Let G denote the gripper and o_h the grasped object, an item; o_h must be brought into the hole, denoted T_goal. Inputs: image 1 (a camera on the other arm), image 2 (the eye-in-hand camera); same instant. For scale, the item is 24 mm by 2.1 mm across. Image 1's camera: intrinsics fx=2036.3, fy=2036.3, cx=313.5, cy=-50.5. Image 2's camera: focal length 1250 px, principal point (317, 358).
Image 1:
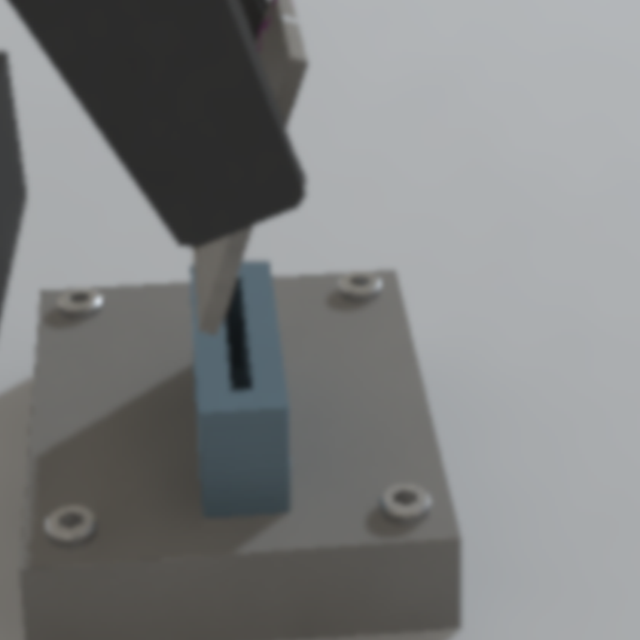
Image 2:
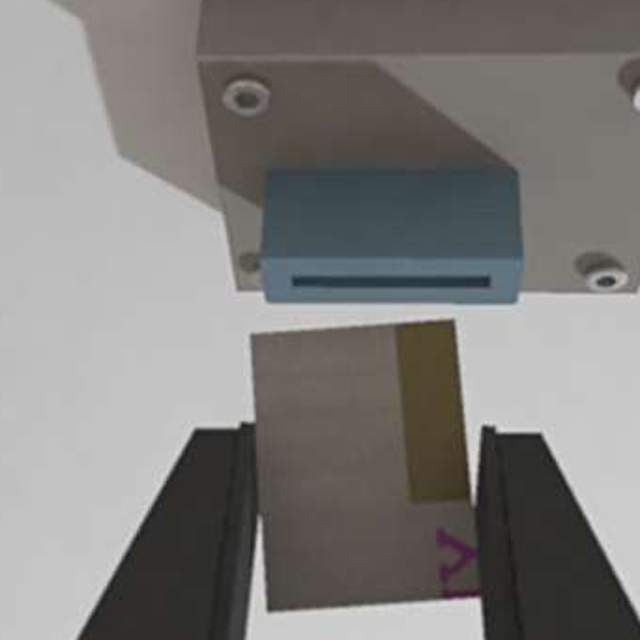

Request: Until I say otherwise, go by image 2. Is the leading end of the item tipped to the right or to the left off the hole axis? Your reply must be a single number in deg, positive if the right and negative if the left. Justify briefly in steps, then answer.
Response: Leading end at (352, 327)
30 mm back along its center line: (372, 587)
If it were straight, that would be at (346, 569)
The difference has a component of 25.6 px to the right
At about 9.24 px/mm, that's 25.6 / 9.24 = 2.8 mm
Its back end leans asin(2.8 / 30) = 5° that way, so its leading end points to the left
Answer: -5
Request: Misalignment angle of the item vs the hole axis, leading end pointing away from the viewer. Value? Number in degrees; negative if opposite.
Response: -19
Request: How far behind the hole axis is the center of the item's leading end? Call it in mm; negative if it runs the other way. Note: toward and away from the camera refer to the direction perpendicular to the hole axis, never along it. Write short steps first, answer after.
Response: Image 2: leading end at (352, 327), hole at (390, 282)
Image 1: leading end at (203, 285), hole at (236, 331)
Let g be the gap along the axis, d the offset away from image 2's camera, and s the offset to the right in image 2
s ≈ -4.6 mm
In image 2 it looks 5.3 mm out along the axis: 0.82 g + 0.57 d + 0.01 s = 5.3
In image 1 it looks -3.5 mm across the axis (right is positive): 1.0 d - 0.02 s = -3.5
Solving: g = 9.0 mm, d = -3.6 mm
Answer: -3.6
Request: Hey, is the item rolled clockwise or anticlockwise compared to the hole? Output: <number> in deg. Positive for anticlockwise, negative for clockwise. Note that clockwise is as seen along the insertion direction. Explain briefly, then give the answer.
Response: Across its leading end, its midline runs from (249, 335) to (454, 320)
Matched to the hole, that would run from (250, 335) to (454, 319)
So it's rolled about 1° clockwise
Answer: -1
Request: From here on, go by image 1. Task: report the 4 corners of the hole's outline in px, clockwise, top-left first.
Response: (220, 277), (241, 276), (253, 390), (230, 391)
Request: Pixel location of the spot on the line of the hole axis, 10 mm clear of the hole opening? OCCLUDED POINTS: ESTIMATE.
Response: (233, 255)
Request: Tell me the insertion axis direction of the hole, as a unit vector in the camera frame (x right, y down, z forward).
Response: [0.02, 0.93, 0.36]
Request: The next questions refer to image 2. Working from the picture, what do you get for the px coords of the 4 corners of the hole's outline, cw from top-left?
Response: (290, 275), (491, 276), (490, 288), (292, 287)
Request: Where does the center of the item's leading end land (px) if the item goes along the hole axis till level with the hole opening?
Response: (353, 264)
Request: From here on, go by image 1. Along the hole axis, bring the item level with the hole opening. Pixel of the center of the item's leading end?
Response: (206, 354)
